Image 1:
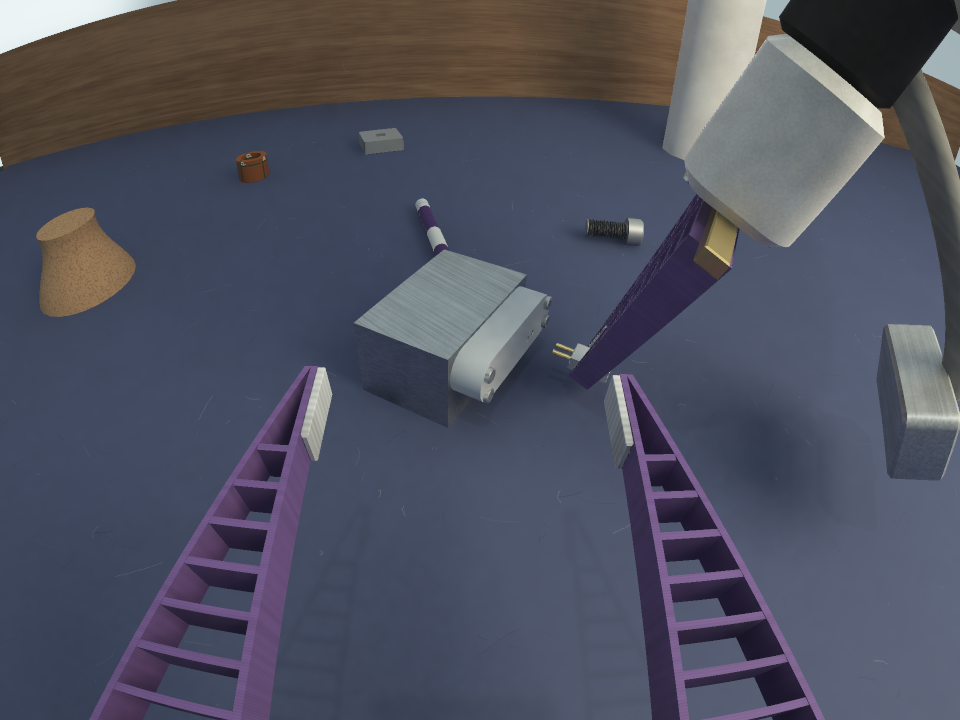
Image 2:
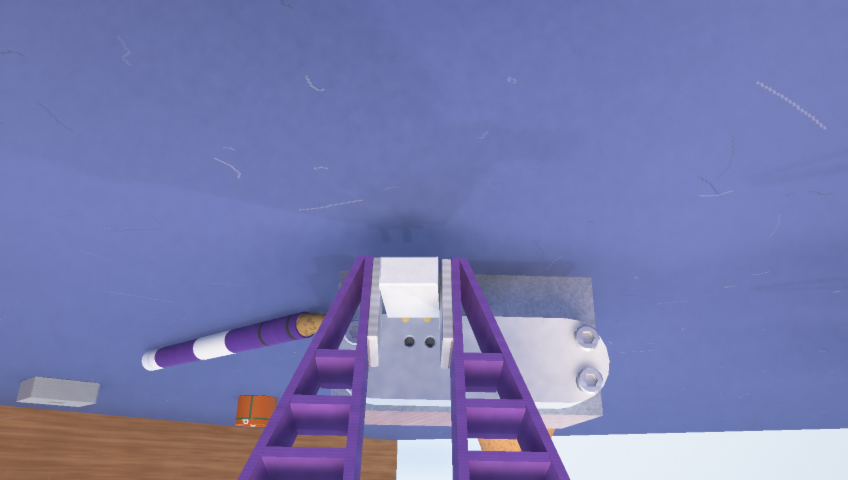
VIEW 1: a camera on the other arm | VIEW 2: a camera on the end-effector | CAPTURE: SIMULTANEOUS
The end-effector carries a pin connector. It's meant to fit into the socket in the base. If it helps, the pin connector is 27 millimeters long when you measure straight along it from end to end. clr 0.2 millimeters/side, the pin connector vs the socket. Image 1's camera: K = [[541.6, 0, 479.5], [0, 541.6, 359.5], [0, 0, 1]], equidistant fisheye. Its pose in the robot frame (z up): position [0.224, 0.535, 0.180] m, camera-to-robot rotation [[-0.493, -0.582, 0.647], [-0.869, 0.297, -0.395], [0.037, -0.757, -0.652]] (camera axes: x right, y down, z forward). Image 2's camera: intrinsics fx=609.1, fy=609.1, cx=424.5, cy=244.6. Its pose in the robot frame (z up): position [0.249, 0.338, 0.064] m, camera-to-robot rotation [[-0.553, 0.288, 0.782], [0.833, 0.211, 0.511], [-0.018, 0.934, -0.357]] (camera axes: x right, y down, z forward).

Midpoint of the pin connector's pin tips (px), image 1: x=554, y=348
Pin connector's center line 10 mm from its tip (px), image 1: x=575, y=356
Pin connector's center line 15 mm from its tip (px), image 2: x=412, y=293
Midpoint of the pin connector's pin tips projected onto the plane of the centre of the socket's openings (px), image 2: x=415, y=329
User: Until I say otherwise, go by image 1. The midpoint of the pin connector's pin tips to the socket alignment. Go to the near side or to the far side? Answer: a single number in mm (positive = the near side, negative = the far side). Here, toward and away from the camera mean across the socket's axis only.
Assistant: 3
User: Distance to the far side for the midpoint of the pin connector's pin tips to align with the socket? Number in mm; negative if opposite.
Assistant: -3
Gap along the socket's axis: 12 mm
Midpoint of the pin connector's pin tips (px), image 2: x=416, y=318
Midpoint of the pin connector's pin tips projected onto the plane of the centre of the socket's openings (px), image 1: x=530, y=339
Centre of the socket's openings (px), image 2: x=419, y=341
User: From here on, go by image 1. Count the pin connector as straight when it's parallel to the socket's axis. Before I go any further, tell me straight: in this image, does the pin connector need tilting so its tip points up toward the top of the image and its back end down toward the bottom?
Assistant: No
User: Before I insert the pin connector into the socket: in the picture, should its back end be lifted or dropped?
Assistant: Lifted
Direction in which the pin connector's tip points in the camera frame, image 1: [-0.90, -0.37, 0.22]
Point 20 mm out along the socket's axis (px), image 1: x=572, y=350
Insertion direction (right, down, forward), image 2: [-0.03, 0.36, 0.93]
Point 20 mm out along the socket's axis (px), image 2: x=421, y=322
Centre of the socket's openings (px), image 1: x=530, y=335
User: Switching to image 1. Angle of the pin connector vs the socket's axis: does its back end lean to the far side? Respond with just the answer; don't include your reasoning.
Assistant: Yes
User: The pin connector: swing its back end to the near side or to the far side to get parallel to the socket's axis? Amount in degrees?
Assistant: Near side, 7°
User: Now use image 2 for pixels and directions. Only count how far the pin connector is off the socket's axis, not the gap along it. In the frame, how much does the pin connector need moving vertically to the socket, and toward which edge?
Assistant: 3 mm, toward the bottom edge
